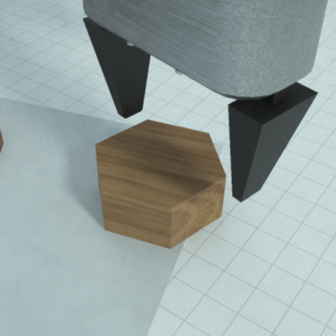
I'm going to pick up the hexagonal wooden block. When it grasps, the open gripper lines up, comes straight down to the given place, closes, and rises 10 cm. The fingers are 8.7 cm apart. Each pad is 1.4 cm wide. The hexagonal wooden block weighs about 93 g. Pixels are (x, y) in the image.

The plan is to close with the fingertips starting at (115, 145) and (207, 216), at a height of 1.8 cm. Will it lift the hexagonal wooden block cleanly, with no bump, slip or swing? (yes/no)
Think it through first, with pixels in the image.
Way in: clear.
The fingers overlap it by 1.5 cm from their tips.
Width at the pads: 7.3 cm
Once gripped, the pads press on it head-on.
Weight: about 93 g
Center of mass: (158, 180), 0.1 cm horizontally from the middle of where it's gripped
The pads can hold that.
Answer: yes
